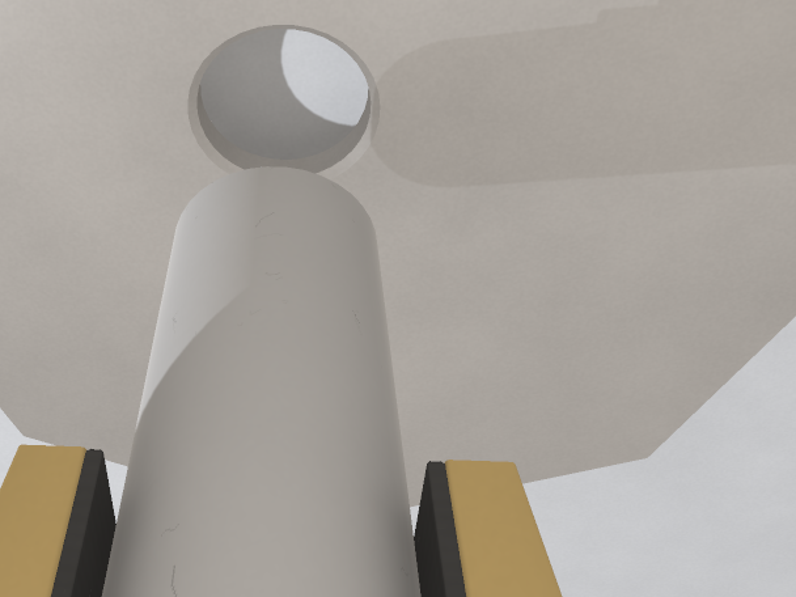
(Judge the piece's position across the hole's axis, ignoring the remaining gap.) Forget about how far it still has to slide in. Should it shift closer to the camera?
Yes
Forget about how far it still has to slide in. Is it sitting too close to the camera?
No
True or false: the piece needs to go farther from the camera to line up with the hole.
False
